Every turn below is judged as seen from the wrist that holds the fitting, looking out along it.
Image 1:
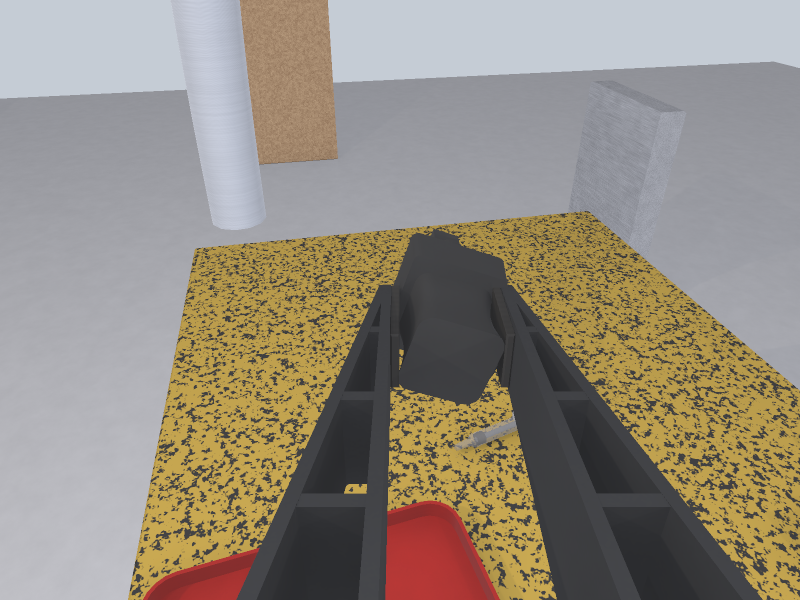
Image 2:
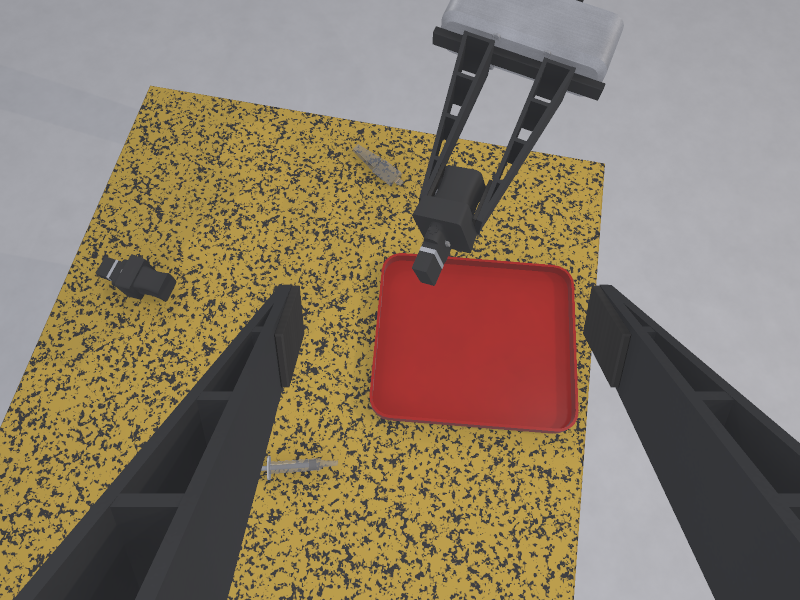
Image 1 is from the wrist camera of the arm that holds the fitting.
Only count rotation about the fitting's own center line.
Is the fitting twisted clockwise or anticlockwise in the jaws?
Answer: Clockwise
